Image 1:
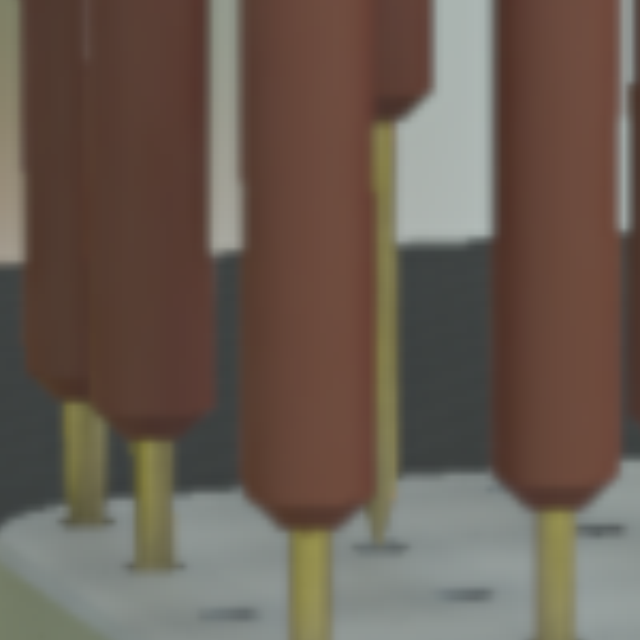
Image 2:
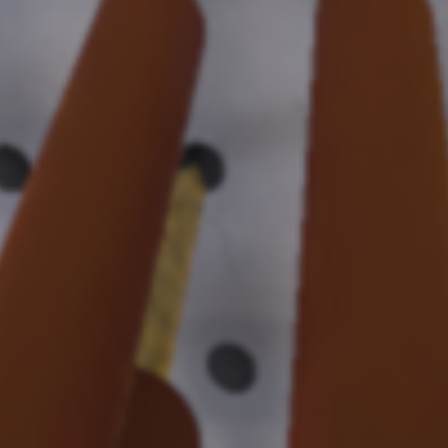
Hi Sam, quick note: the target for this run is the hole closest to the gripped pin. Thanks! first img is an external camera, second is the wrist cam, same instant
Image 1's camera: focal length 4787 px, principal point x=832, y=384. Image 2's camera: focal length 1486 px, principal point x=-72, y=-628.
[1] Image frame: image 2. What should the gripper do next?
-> It's lined up and straight, so push it straight in.
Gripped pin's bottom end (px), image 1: x=378, y=547
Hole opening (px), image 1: x=380, y=547
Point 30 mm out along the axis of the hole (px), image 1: x=377, y=89
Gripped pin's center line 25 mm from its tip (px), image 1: x=375, y=166
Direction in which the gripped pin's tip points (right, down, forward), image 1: [-0.01, 0.98, 0.18]
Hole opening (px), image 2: x=200, y=167
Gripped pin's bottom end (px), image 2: x=193, y=164
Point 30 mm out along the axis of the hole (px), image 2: x=147, y=440
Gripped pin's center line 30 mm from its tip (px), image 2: x=134, y=433
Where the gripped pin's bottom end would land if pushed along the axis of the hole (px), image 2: x=194, y=163
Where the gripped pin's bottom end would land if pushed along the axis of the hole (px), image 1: x=378, y=549

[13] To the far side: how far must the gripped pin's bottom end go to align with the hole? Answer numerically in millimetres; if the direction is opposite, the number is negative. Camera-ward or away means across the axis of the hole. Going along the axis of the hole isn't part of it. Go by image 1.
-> +0.5
